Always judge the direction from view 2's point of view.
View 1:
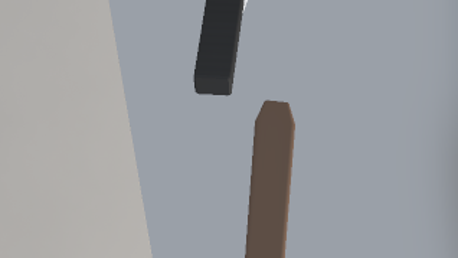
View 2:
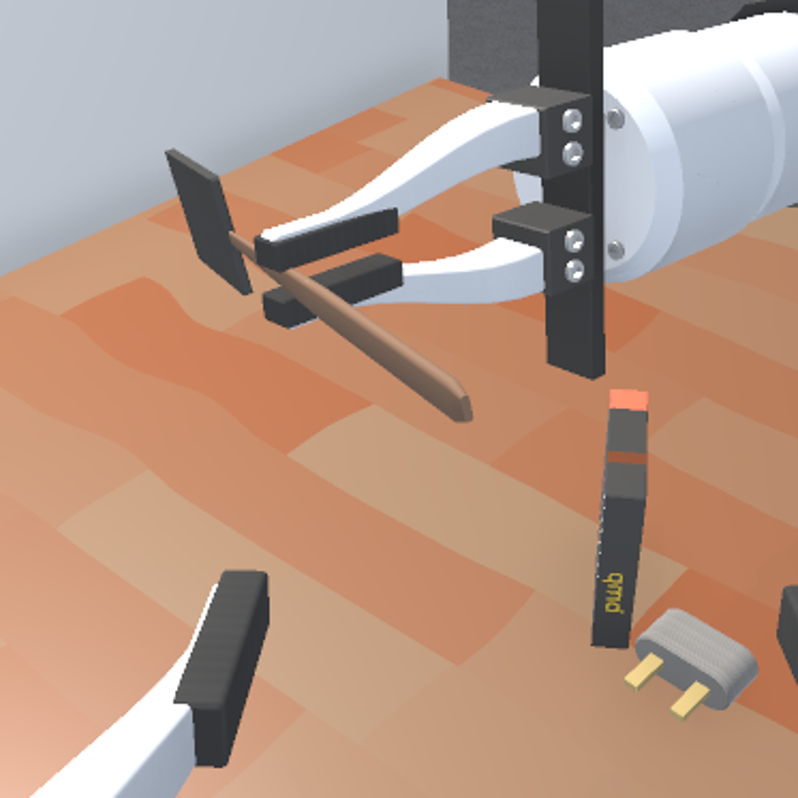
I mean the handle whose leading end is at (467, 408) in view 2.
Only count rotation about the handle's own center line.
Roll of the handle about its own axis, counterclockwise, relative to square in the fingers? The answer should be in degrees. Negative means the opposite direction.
7.5
